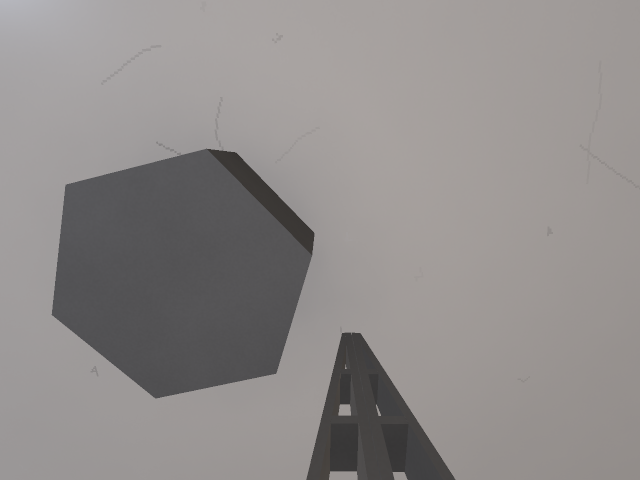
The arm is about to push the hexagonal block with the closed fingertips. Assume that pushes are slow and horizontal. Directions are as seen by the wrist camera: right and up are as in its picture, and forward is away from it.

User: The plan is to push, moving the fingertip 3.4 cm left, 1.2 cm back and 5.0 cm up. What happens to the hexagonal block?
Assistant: It slides, and turns counterclockwise by about 35° (seen from above).
